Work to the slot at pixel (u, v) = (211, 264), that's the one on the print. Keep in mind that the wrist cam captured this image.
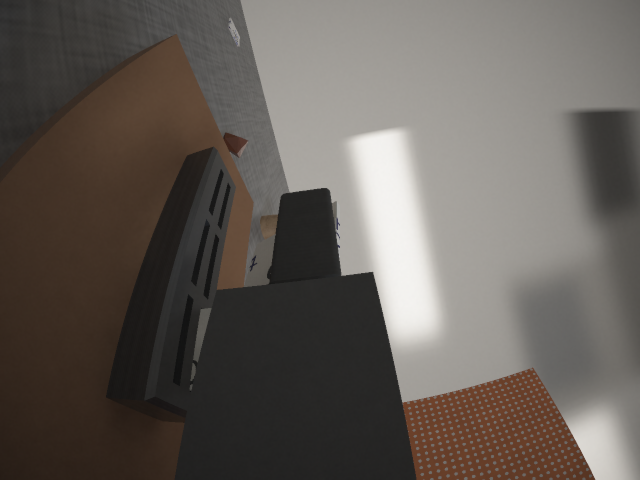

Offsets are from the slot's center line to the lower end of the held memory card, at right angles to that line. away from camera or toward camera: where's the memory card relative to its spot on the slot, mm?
away from camera, 2.8 mm
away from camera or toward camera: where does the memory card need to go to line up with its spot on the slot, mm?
toward camera, 2.8 mm
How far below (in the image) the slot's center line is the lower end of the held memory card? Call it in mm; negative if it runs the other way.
+4.2
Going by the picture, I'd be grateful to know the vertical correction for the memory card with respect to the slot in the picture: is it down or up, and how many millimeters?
Up, 4.2 mm
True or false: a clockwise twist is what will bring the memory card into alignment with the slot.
False
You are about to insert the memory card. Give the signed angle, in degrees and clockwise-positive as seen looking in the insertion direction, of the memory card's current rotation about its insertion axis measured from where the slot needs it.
+11°
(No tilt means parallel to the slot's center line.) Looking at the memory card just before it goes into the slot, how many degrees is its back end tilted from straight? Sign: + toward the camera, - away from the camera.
+16°
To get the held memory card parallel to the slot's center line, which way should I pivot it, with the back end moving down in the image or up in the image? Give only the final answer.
Down
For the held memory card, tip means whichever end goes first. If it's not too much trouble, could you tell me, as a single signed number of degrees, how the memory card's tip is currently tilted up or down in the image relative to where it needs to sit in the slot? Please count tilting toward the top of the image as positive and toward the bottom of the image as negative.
-14°
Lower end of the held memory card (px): (251, 270)
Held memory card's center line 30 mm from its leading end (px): (332, 229)
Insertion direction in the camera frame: [-0.97, 0.19, 0.13]
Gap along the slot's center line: 11.9 mm
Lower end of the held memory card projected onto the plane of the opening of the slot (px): (217, 276)
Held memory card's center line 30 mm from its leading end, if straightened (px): (345, 252)
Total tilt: 21°
